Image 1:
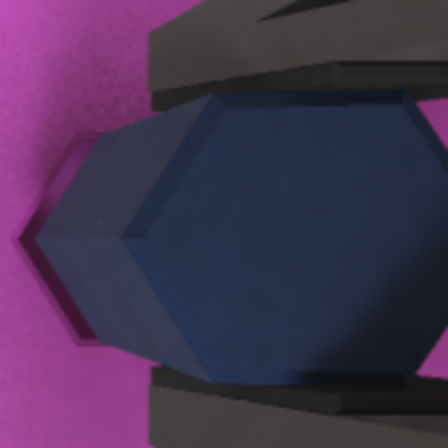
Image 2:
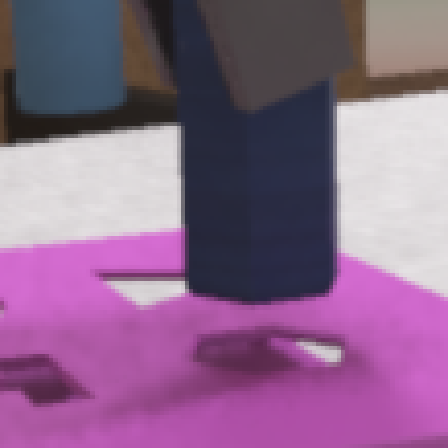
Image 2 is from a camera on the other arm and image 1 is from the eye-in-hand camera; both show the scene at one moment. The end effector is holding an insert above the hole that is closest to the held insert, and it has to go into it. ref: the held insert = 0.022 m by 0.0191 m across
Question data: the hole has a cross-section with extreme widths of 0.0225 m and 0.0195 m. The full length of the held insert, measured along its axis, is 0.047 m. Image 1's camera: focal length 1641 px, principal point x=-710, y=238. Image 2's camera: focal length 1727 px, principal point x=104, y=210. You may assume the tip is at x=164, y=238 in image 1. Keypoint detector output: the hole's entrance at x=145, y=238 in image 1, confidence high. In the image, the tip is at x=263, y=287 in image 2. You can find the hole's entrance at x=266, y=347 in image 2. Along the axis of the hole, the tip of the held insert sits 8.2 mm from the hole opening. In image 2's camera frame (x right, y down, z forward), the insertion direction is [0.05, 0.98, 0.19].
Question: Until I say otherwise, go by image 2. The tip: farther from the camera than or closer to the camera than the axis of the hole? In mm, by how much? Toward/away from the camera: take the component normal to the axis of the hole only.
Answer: 0.1 mm closer

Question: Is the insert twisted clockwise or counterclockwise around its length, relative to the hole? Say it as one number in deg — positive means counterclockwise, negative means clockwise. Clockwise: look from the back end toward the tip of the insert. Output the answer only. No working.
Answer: 0

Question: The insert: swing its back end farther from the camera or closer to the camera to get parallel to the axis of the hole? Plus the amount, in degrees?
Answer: 0°
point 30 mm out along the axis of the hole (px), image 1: x=217, y=239
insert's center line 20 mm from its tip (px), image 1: x=215, y=238
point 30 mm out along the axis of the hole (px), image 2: x=259, y=124
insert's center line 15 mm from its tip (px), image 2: x=260, y=176
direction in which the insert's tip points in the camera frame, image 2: [0.05, 0.98, 0.19]
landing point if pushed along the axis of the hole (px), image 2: x=265, y=347
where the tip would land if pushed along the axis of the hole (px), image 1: x=147, y=238
